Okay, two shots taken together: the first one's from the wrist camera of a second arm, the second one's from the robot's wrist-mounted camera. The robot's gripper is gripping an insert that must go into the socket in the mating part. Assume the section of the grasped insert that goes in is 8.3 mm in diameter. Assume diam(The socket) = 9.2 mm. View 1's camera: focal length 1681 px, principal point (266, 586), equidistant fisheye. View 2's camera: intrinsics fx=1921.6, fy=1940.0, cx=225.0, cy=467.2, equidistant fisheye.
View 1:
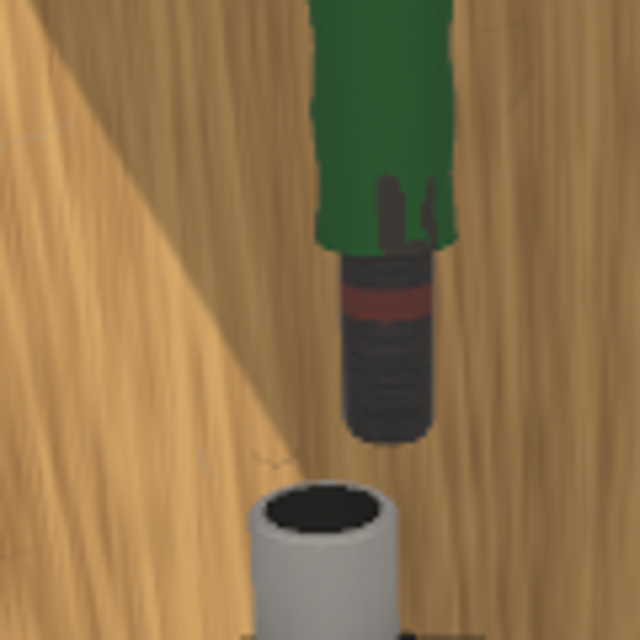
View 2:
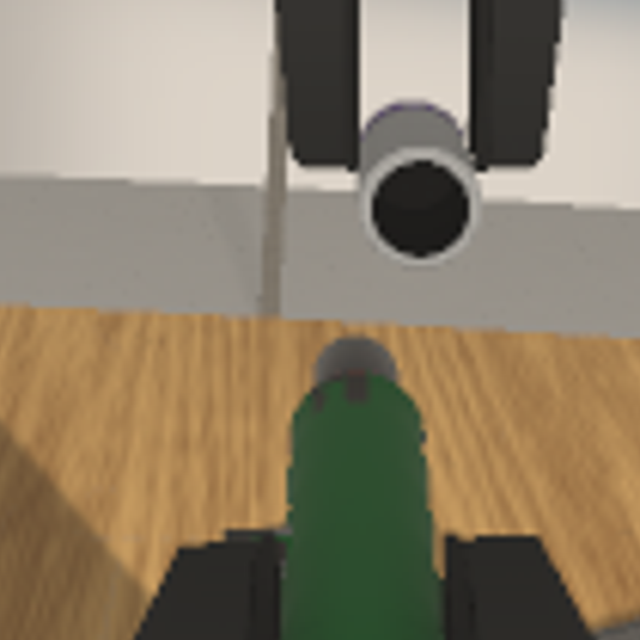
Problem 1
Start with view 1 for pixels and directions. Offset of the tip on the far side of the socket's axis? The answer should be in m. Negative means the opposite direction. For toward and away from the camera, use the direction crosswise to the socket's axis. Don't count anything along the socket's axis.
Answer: 0.016

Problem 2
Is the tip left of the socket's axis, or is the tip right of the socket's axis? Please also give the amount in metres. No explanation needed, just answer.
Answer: 0.006 m right

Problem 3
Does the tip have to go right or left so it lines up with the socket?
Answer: Left

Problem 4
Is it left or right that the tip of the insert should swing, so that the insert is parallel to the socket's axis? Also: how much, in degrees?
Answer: 0.0 degrees
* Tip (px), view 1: (389, 430)
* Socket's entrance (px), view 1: (323, 508)
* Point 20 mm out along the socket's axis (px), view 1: (315, 268)
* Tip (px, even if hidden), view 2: (355, 371)
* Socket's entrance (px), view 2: (420, 209)
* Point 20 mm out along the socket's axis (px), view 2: (430, 268)
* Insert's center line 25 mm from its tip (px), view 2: (358, 468)
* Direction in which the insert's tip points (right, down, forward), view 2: [0.05, -0.38, 0.92]
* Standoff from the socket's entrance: 0.000 m
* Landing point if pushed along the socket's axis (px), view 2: (355, 370)
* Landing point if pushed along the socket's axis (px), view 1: (389, 431)
